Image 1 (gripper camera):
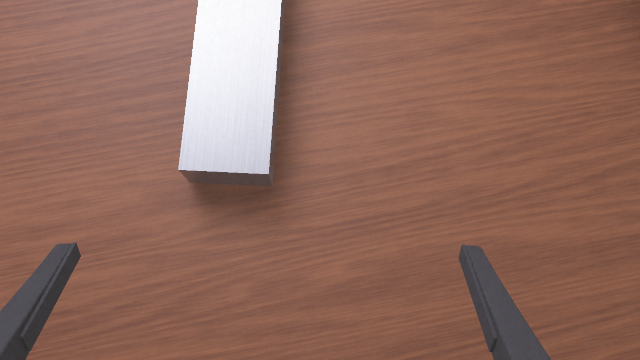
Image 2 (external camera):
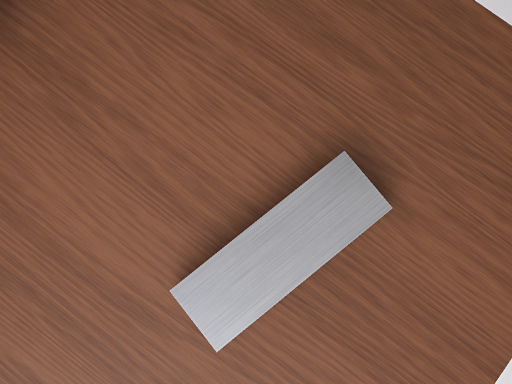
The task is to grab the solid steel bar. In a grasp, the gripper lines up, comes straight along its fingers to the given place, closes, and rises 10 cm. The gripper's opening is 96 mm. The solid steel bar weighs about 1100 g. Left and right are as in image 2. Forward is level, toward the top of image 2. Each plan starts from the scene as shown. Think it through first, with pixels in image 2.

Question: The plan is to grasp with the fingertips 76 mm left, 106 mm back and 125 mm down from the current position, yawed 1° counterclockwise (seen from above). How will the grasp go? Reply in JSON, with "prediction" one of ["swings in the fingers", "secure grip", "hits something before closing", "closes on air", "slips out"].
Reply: Open fingertips: (216, 202) and (322, 322)
Their height above the table: 11 mm
Way in: clear.
The fingers overlap it by 24 mm from their tips.
Width at the pads: 44 mm
Once gripped, the pads press on it head-on.
Weight: about 1100 g
Center of mass: (281, 250)
The pads can hold that.
Answer: {"prediction": "secure grip"}

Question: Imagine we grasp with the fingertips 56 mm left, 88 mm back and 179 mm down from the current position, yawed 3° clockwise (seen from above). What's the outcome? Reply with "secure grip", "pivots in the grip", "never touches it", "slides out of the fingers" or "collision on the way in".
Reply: Open fingertips: (252, 182) and (338, 291)
Their height above the table: -42 mm
Way in: a finger hits the table at (318, 121).
Answer: collision on the way in
